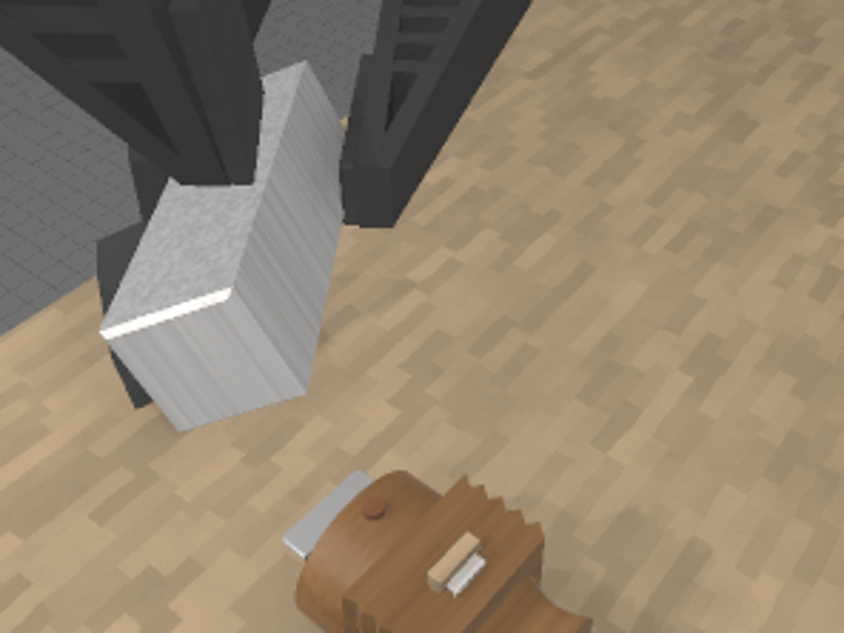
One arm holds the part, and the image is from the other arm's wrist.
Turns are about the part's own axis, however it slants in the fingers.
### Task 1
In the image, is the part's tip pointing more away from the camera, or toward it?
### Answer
Toward

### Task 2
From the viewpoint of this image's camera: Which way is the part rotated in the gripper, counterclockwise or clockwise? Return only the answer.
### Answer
Counterclockwise

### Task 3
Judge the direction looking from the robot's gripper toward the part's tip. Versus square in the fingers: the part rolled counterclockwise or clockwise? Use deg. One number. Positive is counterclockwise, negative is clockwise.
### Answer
-24

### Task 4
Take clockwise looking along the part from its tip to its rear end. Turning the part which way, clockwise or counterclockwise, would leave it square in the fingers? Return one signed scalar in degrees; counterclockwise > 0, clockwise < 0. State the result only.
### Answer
-24
